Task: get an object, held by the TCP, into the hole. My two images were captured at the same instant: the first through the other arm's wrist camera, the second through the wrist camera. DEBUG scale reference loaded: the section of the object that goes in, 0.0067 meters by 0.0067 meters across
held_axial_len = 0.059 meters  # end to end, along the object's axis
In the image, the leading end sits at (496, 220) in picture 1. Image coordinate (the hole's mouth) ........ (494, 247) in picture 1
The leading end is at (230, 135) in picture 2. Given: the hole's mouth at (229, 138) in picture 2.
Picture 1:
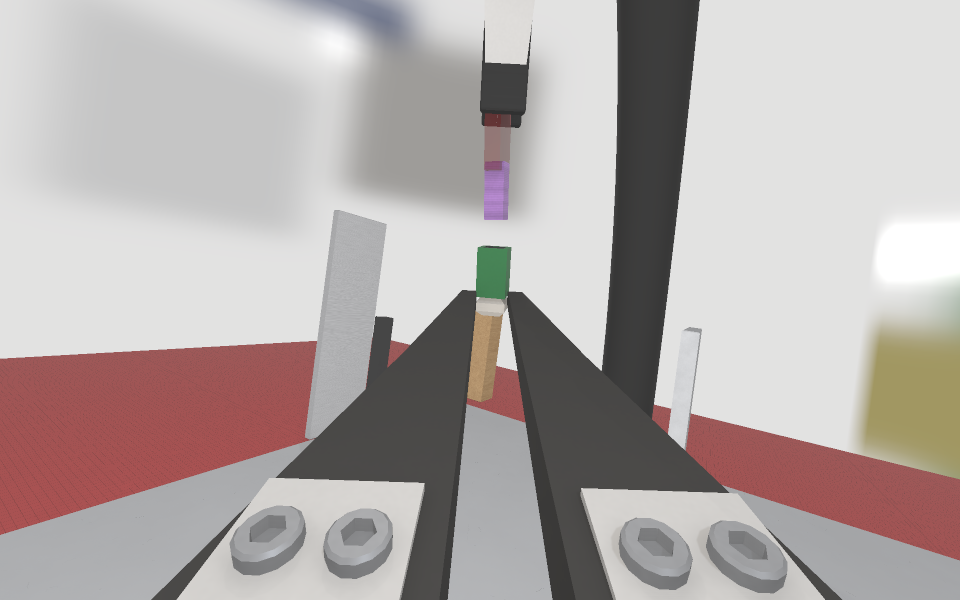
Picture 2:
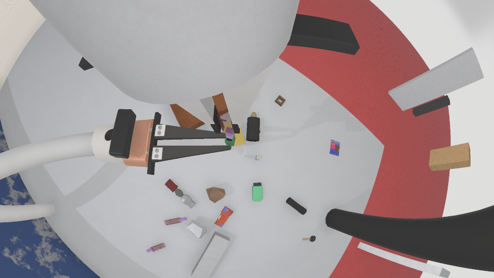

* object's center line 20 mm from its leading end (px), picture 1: (497, 160)
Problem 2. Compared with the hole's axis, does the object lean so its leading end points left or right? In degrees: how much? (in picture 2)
1° left
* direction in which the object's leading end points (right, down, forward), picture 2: [-0.01, 0.29, 0.96]
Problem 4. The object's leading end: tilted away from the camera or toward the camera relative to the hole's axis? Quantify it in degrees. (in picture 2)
1° toward
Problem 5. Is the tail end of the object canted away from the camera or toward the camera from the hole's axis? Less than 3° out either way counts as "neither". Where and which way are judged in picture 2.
neither
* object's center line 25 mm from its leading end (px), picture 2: (228, 128)
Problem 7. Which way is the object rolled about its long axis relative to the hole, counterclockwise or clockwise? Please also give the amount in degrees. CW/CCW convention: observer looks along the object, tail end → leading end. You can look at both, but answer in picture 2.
Unclear from this view: probably between 32° clockwise and 2° counterclockwise. I'd look again from closer, or from another side.
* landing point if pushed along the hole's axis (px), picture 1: (494, 246)
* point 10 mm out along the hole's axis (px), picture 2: (228, 135)
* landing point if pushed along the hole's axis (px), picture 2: (231, 138)
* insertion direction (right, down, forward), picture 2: [0.00, 0.27, 0.96]
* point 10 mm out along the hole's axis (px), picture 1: (496, 218)
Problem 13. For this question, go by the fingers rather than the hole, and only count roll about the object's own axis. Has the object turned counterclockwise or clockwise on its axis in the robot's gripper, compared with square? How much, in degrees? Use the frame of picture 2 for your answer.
Hard to tell from this view: probably between 33° clockwise and 0°. A closer look or another angle would help.
